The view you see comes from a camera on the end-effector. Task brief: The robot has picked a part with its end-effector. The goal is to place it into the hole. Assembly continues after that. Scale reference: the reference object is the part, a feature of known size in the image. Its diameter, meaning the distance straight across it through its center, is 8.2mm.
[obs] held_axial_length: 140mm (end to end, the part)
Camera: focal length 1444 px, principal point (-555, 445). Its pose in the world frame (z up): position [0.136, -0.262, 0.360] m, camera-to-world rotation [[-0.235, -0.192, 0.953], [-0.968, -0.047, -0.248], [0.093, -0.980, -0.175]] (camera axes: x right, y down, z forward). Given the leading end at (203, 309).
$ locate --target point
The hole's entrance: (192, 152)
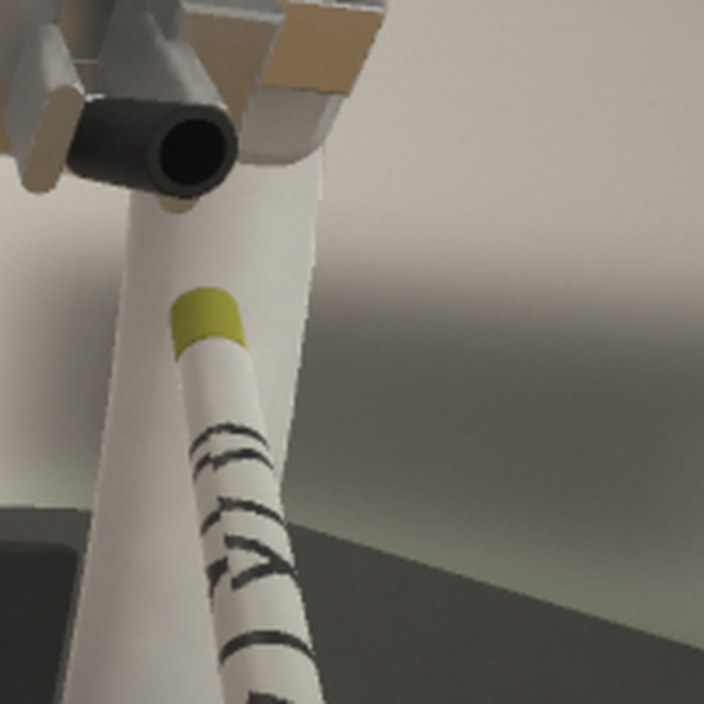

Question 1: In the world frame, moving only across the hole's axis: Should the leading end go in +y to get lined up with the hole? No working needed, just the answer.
Yes
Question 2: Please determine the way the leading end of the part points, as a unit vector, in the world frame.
[0.76, -0.46, 0.46]
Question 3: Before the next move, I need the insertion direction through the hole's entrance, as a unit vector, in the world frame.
[0.97, -0.22, 0.09]
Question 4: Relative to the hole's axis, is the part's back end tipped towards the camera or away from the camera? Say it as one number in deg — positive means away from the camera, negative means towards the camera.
-14
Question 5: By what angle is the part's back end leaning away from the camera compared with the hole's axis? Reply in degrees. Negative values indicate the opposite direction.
-14
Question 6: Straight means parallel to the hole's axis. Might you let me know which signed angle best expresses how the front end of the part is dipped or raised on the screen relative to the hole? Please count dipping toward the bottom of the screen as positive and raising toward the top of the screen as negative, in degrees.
-24°
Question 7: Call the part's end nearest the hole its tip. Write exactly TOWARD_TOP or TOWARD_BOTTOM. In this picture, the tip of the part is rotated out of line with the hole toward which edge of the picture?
TOWARD_TOP
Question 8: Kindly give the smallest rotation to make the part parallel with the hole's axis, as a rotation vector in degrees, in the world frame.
[4, 22, 17]
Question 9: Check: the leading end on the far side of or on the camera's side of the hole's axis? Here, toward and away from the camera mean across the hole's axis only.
Far side
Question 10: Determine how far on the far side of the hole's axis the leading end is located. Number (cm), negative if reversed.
0.70
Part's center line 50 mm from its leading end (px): (245, 546)
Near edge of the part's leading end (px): (180, 301)
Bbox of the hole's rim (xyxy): [159, 118, 226, 185]
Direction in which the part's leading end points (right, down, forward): [0.31, -0.57, 0.76]
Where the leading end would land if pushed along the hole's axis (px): (189, 305)
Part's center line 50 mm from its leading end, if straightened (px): (460, 398)
